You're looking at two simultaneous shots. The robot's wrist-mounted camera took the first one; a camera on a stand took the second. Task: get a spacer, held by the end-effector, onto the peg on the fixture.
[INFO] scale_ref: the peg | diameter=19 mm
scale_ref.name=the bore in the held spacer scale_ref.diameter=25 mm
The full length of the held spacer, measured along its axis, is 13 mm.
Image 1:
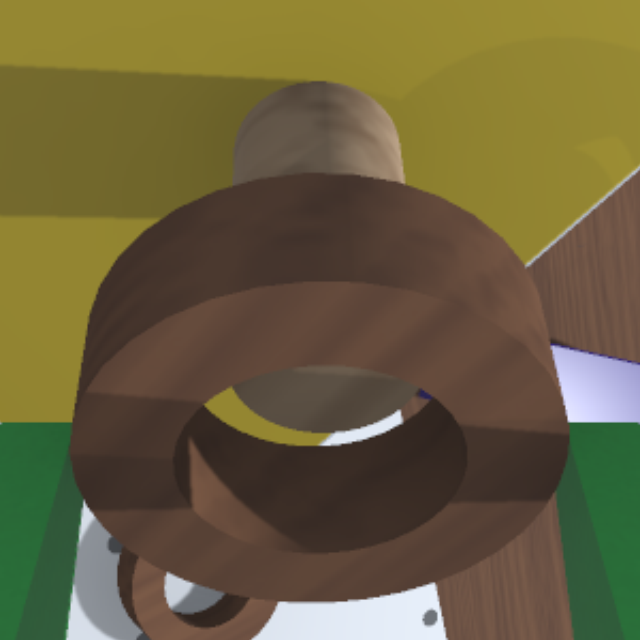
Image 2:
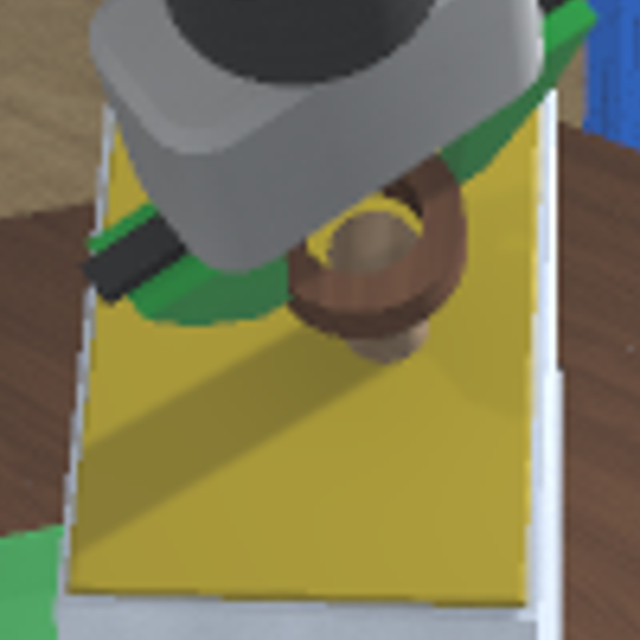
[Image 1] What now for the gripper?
It's lined up and straight, so push it straight on.
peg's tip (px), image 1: [327, 366]
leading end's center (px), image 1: [316, 359]
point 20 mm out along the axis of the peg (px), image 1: [336, 539]
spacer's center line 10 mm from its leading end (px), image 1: [319, 440]
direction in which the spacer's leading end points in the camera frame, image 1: [-0.03, -0.75, 0.66]
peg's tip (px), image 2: [373, 250]
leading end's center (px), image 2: [365, 248]
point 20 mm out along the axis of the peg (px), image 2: [365, 204]
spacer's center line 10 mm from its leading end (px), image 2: [361, 225]
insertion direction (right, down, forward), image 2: [0.17, 0.46, 0.87]
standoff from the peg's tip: 0.3 mm
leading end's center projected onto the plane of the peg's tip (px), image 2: [365, 249]
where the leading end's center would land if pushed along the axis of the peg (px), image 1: [316, 356]
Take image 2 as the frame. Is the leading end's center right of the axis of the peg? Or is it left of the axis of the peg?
left
